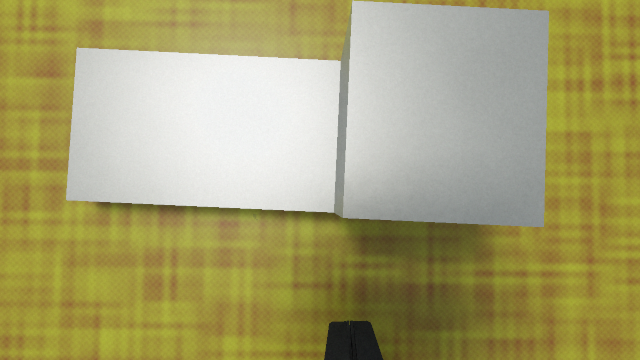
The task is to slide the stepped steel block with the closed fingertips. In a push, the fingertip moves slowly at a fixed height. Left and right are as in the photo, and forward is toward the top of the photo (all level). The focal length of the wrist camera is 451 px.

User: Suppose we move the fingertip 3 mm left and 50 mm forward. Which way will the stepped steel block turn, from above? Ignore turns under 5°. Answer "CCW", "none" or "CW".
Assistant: none

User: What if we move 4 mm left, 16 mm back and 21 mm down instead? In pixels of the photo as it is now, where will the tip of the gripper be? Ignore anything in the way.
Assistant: (332, 353)

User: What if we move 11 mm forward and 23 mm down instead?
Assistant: (344, 274)
